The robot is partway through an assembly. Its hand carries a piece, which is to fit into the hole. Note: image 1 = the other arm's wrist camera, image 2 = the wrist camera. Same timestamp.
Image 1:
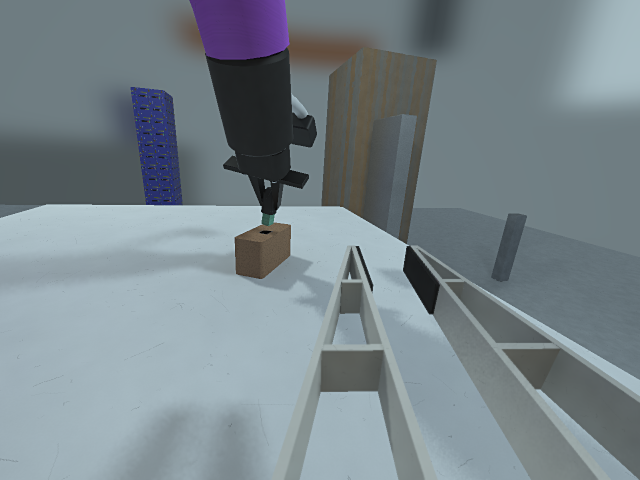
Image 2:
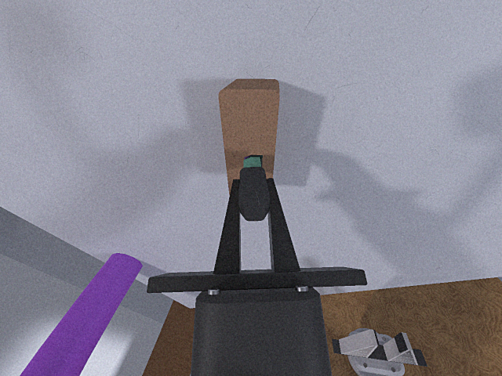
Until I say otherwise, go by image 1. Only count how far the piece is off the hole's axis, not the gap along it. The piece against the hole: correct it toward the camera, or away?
toward the camera
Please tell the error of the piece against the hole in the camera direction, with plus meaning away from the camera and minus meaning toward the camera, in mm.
+3.9 mm
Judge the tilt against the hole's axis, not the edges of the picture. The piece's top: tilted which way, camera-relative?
Toward the camera.
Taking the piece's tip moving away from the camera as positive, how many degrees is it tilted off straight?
4°
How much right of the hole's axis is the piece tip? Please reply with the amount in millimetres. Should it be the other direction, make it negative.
2.1
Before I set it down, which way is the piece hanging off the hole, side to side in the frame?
Right
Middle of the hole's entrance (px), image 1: (265, 232)
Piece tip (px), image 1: (267, 224)
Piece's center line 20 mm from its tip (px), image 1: (269, 208)
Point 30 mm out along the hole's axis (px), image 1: (265, 207)
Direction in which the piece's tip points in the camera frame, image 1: [-0.20, 0.92, 0.33]
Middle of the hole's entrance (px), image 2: (253, 164)
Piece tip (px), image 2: (251, 165)
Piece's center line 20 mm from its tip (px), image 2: (252, 183)
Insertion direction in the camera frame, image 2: [0.12, -0.62, 0.78]
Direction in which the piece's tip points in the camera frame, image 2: [-0.03, -0.62, 0.79]
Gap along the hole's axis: 9.2 mm
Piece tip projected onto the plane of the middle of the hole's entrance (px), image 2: (253, 159)
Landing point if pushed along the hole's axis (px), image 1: (267, 231)
